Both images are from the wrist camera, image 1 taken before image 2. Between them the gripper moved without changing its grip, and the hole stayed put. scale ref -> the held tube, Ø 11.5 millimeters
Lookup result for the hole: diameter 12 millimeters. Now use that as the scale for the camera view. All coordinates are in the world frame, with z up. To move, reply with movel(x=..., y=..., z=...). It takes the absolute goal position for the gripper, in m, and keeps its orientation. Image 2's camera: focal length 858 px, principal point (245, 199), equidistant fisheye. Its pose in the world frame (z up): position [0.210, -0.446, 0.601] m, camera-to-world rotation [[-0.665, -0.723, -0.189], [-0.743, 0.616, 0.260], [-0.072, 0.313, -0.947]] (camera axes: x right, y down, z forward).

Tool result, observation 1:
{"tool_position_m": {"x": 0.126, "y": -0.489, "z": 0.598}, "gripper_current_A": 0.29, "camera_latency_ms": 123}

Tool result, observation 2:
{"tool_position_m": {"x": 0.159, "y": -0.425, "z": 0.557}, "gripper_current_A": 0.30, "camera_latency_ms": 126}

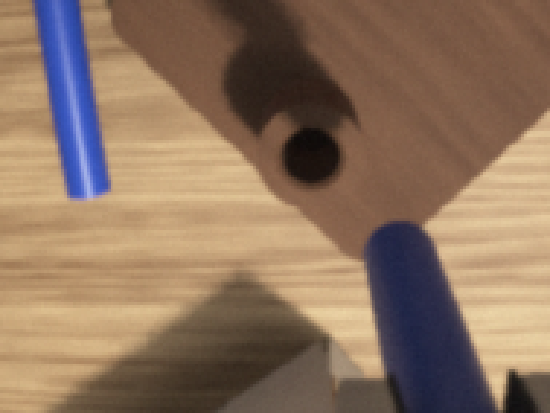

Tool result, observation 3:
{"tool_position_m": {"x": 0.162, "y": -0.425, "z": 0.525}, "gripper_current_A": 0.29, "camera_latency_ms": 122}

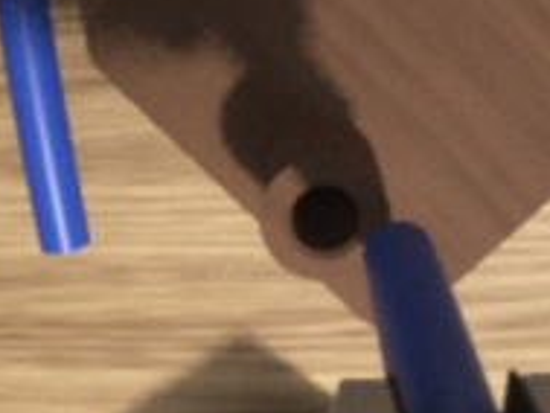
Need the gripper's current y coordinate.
-0.425 m

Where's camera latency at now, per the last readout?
122 ms
